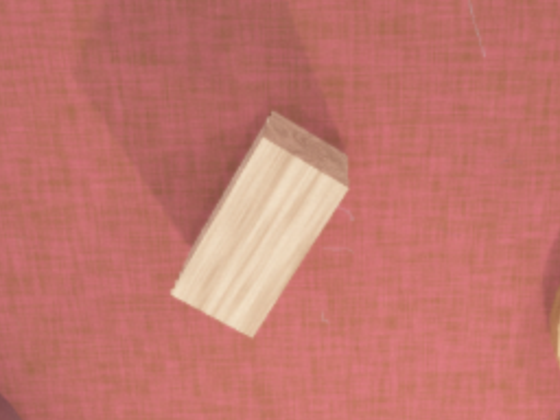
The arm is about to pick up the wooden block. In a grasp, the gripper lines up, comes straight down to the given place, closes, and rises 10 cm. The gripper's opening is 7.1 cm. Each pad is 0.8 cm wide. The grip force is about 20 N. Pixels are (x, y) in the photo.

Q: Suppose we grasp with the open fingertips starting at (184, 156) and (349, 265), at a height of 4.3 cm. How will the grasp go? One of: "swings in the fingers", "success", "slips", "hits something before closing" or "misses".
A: success
